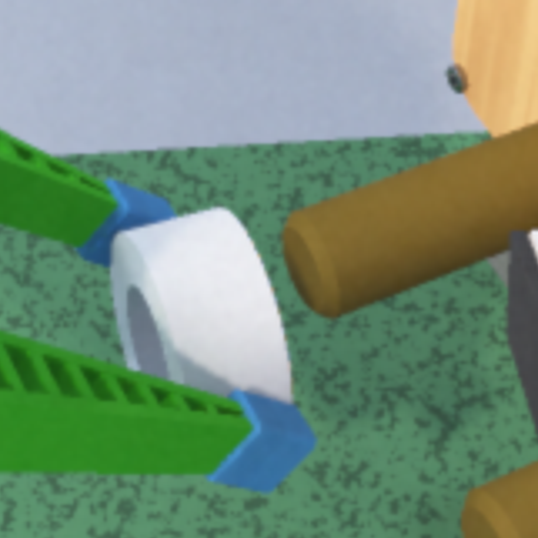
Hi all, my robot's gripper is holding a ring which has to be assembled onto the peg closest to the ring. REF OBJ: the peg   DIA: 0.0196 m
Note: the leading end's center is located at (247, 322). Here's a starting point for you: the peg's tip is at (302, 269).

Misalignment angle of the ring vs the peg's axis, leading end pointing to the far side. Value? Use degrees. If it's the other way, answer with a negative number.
-1

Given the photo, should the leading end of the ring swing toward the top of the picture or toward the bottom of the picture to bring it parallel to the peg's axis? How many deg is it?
Up, 5°

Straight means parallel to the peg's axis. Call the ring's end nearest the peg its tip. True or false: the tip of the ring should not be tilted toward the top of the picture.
False

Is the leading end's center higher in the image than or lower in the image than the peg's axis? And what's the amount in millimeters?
Lower, 5 mm

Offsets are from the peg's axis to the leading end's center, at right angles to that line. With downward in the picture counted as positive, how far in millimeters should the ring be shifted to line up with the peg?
-5 mm

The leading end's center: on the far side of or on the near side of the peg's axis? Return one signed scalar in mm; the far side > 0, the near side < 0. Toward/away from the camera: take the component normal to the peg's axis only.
8
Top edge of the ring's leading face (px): (216, 208)
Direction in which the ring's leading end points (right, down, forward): [0.93, -0.21, 0.30]
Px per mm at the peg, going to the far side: 1.9
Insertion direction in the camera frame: [0.90, -0.29, 0.33]
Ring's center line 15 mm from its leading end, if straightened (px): (169, 352)
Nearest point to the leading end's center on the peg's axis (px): (249, 289)
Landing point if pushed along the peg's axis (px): (299, 302)
